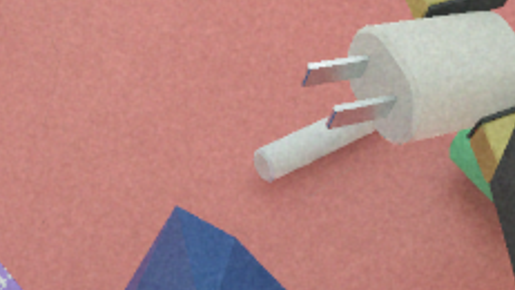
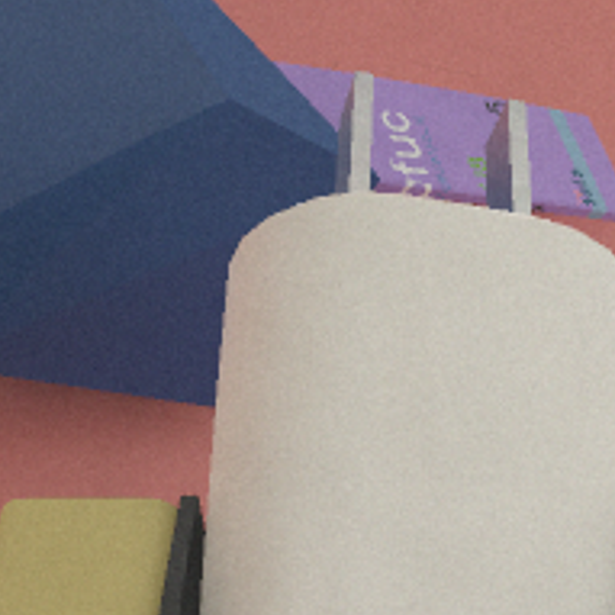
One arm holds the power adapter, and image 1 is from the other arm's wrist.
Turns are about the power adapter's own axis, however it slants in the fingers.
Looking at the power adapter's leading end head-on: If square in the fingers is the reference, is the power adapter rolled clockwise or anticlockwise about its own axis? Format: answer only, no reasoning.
anticlockwise
